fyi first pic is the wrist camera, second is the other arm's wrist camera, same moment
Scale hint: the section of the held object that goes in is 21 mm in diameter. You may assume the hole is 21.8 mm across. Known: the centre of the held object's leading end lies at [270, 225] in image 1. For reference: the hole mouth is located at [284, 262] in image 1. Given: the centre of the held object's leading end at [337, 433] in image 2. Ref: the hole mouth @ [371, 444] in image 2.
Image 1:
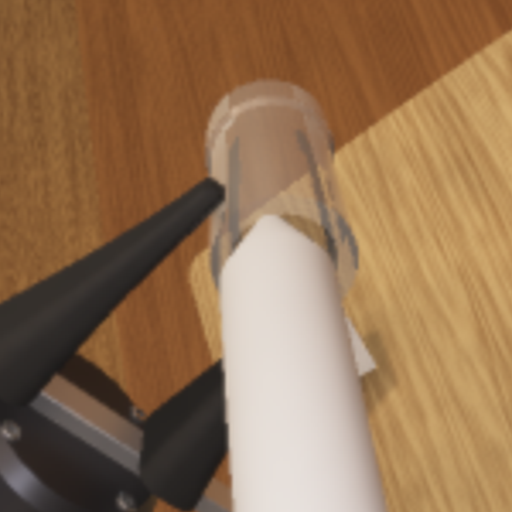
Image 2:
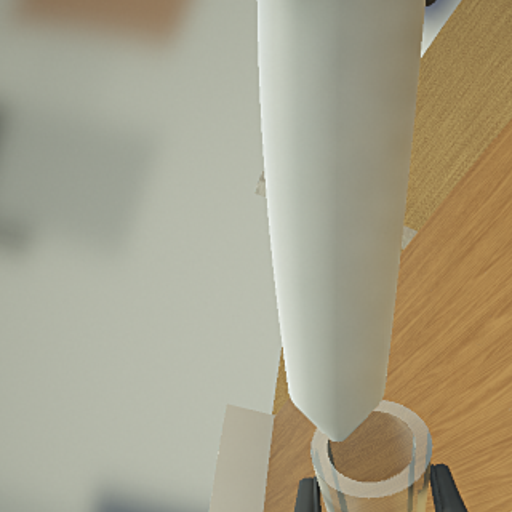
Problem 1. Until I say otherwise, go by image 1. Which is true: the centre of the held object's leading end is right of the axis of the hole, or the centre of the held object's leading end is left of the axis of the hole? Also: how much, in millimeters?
left, 1.9 mm
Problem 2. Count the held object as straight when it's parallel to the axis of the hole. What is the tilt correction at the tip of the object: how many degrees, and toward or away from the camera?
7.0° away from the camera
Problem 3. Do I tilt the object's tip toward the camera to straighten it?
No.
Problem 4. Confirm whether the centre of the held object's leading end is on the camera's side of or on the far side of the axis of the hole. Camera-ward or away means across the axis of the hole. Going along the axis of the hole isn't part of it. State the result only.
camera's side
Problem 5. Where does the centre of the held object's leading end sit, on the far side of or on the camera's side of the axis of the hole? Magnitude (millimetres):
camera's side, 8.9 mm
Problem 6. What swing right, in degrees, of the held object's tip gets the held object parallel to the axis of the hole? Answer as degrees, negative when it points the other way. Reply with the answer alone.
0.8
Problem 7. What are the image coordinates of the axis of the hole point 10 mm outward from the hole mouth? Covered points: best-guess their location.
[288, 287]
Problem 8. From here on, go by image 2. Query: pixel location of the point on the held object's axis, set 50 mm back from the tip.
[336, 259]
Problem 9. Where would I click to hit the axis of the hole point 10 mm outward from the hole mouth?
[368, 418]
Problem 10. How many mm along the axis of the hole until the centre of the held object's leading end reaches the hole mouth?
0.5 mm
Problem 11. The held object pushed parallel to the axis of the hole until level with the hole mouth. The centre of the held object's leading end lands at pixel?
[337, 434]
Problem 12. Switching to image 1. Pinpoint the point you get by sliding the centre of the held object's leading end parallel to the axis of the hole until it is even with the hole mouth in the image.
[270, 224]
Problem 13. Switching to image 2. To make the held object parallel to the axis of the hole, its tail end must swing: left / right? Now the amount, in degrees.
left, 5.6 degrees
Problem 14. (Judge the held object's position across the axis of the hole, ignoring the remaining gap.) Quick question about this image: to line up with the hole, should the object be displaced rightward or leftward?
It should be displaced rightward.
